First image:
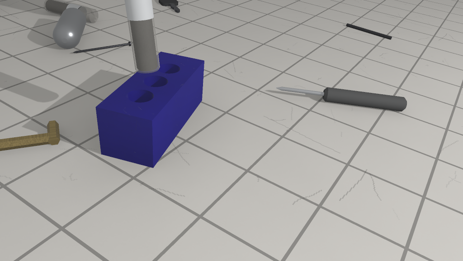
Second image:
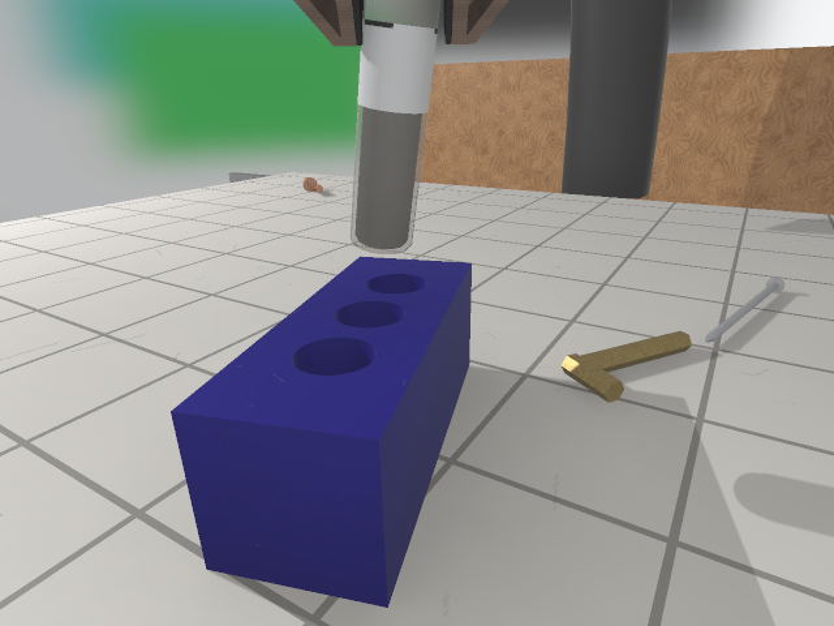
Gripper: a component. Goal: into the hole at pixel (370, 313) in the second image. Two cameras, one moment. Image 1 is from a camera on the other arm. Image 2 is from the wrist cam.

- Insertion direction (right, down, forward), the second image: [0.01, 0.92, 0.39]
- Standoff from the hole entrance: 12.1 mm
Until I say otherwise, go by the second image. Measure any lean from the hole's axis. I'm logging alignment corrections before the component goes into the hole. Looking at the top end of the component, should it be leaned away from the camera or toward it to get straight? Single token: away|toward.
away
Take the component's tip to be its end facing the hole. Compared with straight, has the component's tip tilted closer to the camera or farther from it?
Farther from the camera.
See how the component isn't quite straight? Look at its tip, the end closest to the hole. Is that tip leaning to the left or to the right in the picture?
Left
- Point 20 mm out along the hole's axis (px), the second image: (365, 217)
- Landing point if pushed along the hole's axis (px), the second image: (383, 295)
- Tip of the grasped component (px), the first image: (147, 69)
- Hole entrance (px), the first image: (155, 81)
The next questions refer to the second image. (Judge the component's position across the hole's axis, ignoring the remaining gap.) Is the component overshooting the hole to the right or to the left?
right
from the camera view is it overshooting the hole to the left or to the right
to the right
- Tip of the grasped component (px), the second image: (381, 243)
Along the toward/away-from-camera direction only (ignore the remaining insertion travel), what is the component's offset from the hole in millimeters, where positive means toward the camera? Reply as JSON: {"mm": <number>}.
{"mm": -10.2}
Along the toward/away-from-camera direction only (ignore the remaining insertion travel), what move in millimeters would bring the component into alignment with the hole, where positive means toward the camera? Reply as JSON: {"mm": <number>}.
{"mm": 10.2}
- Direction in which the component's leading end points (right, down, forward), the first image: [0.03, 0.89, 0.46]
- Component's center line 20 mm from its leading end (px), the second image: (389, 149)
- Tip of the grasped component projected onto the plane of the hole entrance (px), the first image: (148, 89)
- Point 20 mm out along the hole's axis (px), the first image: (154, 49)
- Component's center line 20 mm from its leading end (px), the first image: (142, 33)
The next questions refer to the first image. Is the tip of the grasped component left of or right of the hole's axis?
Left
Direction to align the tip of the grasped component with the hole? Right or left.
Right
